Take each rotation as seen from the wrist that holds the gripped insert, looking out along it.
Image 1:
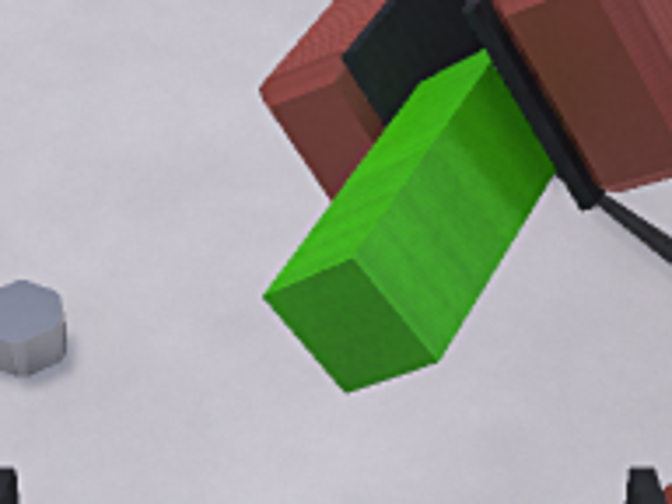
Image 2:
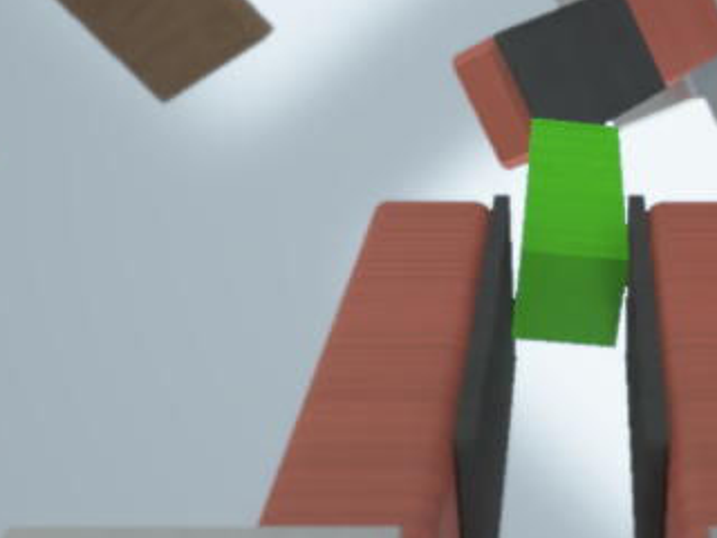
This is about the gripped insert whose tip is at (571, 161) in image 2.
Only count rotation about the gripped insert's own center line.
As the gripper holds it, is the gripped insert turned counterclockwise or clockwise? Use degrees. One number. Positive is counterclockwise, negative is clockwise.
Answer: -6

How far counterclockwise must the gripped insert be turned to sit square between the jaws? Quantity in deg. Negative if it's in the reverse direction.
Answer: 6
